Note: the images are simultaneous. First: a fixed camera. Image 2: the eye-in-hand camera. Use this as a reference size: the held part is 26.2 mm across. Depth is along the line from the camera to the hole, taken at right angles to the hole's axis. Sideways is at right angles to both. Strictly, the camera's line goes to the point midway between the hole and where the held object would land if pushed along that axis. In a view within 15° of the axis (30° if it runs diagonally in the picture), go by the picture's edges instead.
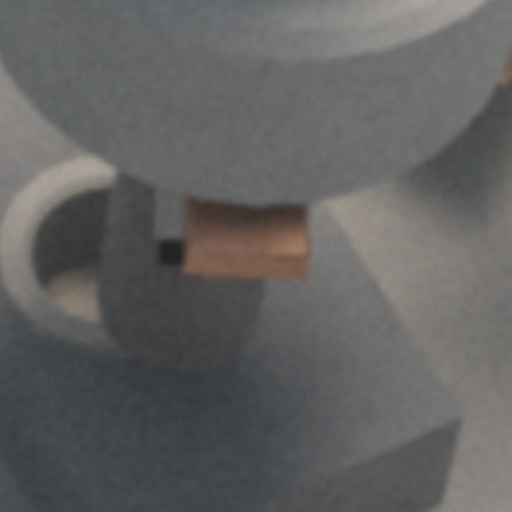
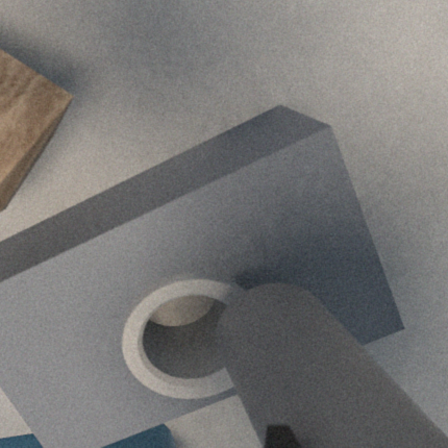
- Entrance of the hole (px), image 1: (112, 249)
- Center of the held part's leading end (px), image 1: (178, 299)
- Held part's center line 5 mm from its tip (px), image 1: (181, 283)
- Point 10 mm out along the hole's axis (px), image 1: (114, 216)
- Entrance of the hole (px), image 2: (193, 342)
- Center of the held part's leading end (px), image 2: (271, 333)
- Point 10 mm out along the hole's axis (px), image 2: (202, 368)
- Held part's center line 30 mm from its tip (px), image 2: (339, 433)
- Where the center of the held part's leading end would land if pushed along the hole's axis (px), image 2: (256, 308)
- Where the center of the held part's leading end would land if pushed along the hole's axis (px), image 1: (175, 331)

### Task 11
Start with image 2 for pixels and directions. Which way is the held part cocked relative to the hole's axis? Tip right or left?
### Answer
Left

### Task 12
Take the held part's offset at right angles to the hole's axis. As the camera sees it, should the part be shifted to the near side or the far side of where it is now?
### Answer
the far side

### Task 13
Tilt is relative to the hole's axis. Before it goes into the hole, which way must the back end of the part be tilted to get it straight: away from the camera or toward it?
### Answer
The back end must be tilted 1.7° away from the camera.

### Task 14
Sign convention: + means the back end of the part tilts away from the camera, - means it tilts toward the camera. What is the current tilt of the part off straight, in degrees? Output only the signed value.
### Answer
-1.7
